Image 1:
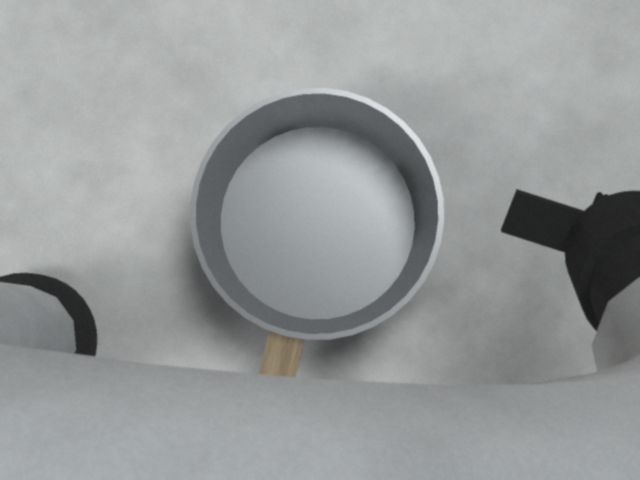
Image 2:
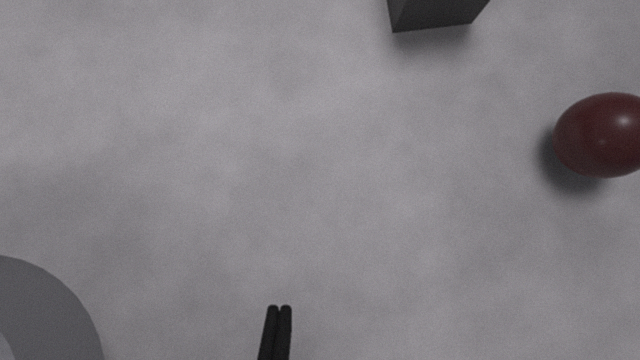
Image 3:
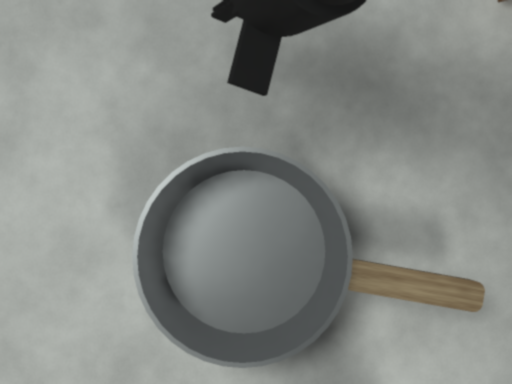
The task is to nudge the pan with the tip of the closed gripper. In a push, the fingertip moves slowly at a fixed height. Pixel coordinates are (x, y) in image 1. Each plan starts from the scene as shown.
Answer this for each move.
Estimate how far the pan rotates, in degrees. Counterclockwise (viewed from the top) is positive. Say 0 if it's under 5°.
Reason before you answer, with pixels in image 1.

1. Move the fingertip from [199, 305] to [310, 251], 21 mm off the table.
Center of mass: [315, 227]
Looking along the push, its line passes 13 mm right of the center of mass.
Pushing on the right turns it counterclockwise.
Answer: 10

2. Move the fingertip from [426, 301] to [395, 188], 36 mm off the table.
Center of mass: [315, 227]
Looking along the push, its line passes 56 mm right of the center of mass.
Pushing on the right turns it counterclockwise.
Answer: 31
